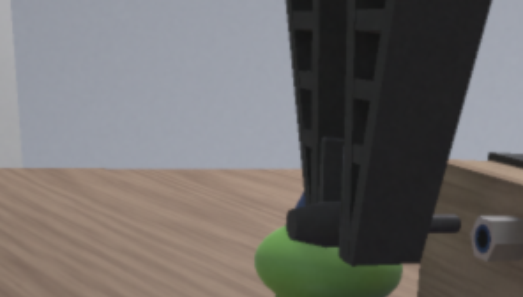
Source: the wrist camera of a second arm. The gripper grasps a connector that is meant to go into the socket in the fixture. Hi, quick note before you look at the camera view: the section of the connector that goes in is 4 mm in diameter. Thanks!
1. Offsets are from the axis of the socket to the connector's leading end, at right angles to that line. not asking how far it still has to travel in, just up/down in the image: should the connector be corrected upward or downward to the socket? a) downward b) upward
a
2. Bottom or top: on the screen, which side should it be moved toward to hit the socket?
bottom
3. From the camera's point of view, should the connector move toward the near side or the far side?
Toward the near side.
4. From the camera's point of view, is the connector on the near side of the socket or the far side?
The far side.
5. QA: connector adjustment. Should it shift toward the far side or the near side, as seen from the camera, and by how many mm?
Near side, 2.1 mm
